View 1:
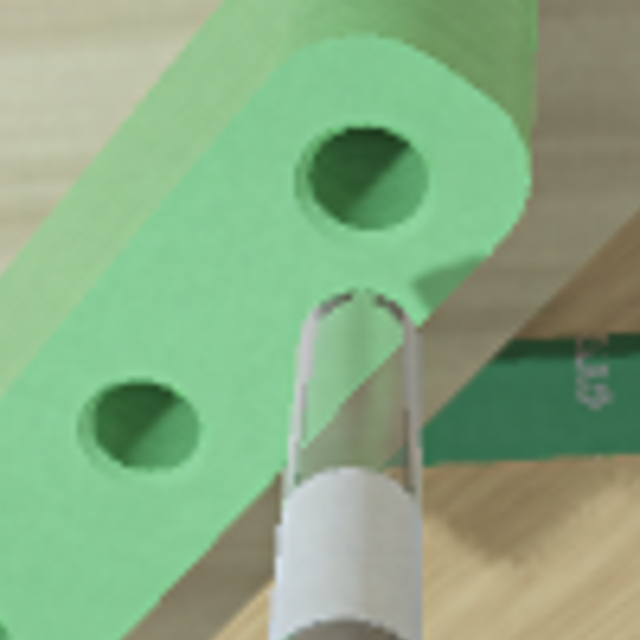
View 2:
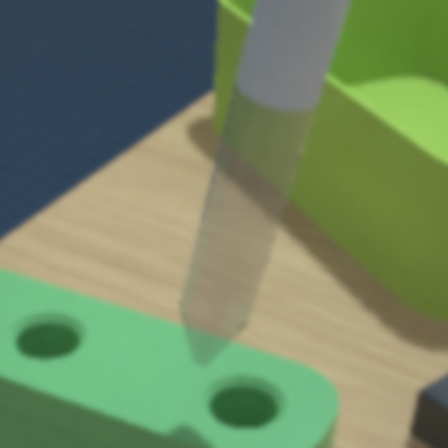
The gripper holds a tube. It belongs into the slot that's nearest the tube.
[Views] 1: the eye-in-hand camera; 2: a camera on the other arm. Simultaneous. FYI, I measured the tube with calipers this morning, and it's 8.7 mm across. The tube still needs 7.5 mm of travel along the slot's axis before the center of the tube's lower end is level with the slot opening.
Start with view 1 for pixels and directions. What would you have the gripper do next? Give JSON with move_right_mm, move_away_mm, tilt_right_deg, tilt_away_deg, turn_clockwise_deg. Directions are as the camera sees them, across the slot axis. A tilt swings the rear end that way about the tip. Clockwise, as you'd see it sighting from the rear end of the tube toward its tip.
{"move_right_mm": -0.9, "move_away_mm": -6.1, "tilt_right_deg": -2, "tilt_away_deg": 10, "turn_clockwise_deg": 0}
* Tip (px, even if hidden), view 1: x=361, y=305
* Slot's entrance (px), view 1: x=367, y=185
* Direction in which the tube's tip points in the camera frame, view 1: [0.00, -0.53, 0.85]
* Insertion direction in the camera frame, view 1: [0.06, -0.66, 0.75]
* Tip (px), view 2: x=200, y=360
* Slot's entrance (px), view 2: x=243, y=401
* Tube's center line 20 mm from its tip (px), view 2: x=238, y=226
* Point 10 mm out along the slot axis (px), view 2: x=249, y=339
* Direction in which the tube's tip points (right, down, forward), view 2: [-0.19, 0.71, 0.68]
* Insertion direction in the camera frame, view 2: [-0.01, 0.75, 0.67]
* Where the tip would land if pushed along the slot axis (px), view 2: x=198, y=406
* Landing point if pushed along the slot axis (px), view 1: x=368, y=254
